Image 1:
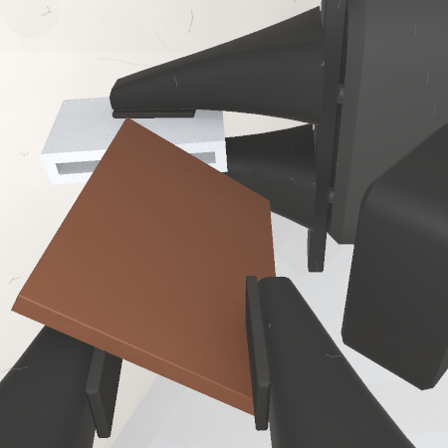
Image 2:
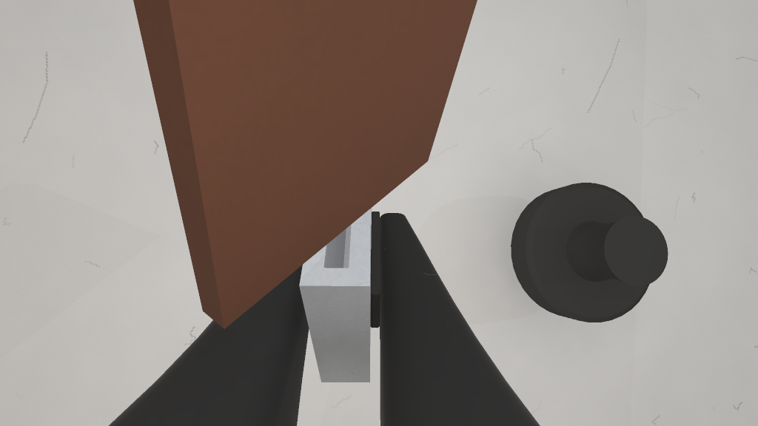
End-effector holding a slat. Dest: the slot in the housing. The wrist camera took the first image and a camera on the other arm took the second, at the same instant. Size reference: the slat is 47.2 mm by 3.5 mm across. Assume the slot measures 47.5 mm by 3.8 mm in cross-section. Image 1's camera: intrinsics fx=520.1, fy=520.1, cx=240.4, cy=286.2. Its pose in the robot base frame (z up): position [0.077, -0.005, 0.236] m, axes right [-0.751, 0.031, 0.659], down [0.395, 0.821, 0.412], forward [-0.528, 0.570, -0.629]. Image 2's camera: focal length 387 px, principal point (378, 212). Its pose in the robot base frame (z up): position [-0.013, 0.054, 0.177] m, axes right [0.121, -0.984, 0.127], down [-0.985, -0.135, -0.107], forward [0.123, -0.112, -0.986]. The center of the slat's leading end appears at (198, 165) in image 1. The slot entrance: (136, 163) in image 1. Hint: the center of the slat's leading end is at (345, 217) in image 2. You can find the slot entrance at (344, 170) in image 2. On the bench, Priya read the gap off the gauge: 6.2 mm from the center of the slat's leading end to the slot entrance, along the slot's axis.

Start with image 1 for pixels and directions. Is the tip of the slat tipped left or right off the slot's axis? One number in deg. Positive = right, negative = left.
5.5
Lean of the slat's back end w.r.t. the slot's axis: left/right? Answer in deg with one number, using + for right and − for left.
-5.5
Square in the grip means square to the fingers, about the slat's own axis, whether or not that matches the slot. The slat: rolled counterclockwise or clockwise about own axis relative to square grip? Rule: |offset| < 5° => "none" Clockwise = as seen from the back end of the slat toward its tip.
clockwise
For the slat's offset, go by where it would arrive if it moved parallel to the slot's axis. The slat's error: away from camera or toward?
Toward the camera.
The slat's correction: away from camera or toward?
Away from the camera.
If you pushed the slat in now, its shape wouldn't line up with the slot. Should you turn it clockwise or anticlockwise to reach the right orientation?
Turn it anticlockwise.
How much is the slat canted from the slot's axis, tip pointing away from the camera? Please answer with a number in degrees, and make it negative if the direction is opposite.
8.0
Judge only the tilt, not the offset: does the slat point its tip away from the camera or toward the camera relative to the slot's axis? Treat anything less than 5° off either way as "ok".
away
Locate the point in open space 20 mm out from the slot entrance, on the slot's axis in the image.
(130, 201)
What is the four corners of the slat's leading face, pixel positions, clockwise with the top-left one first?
(127, 116), (269, 200), (263, 209), (121, 127)
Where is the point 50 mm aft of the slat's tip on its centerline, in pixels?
(180, 256)
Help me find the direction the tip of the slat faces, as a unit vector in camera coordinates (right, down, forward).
[0.01, -0.57, 0.82]
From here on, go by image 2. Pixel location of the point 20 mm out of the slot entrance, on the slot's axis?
(338, 72)
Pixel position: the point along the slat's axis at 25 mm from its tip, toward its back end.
(370, 50)
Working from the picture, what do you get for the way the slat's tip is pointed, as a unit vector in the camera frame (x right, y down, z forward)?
[-0.17, 0.74, 0.65]
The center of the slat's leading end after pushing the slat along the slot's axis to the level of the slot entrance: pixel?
(346, 243)
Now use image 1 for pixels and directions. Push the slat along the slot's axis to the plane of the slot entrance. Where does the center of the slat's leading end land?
(198, 154)
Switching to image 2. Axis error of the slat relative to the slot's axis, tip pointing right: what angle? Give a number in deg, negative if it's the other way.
-9.2
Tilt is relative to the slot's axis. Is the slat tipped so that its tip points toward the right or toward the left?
Its tip points toward the left.
